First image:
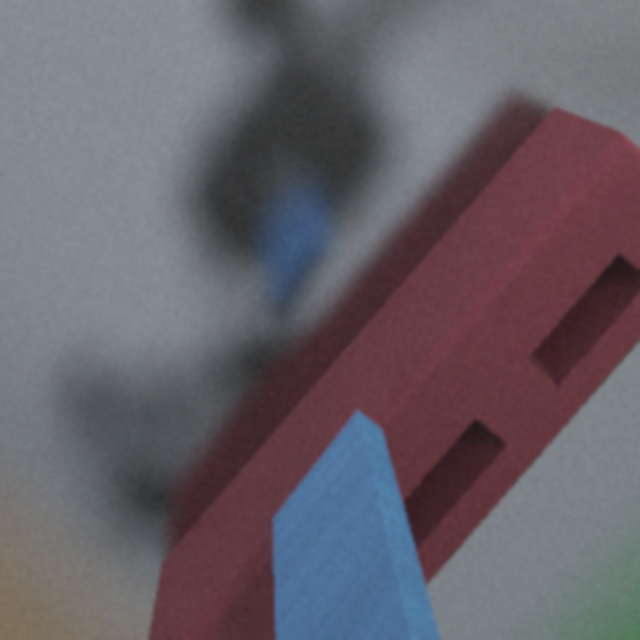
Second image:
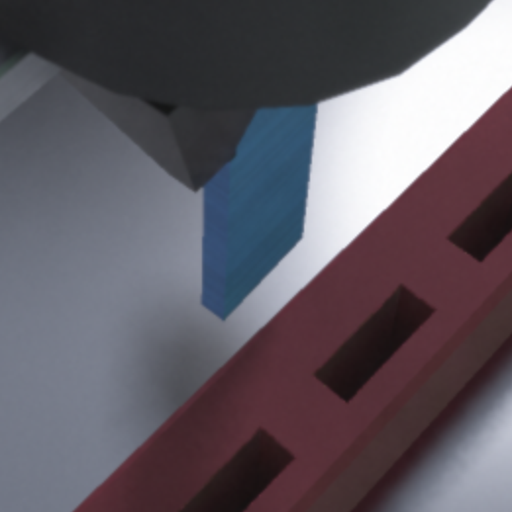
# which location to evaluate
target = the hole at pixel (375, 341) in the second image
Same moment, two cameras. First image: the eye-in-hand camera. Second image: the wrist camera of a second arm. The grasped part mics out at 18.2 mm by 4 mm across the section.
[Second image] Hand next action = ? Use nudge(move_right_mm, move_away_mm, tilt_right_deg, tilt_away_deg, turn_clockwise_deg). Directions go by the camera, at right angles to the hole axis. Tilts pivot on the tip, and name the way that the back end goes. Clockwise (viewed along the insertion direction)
nudge(18.2, -4.3, 0, 0, 3)

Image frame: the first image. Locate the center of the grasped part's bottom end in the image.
[327, 472]

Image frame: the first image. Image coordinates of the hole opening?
[445, 485]

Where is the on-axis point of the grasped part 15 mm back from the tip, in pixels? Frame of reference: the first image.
[340, 571]

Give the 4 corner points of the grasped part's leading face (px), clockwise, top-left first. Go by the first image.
[357, 409], [381, 427], [297, 535], [273, 517]

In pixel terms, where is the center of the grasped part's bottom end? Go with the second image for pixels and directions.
[252, 271]

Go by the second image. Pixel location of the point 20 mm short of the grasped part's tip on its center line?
[258, 191]

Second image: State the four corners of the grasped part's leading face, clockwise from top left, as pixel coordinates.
[280, 223], [302, 238], [223, 322], [201, 305]

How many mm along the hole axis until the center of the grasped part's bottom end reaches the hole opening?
6.4 mm

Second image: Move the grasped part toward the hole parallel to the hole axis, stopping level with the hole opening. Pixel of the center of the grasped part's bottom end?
[251, 294]

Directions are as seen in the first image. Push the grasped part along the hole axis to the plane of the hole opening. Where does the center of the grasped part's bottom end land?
[322, 439]

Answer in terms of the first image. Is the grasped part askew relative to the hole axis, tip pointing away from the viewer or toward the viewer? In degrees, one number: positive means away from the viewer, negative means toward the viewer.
0
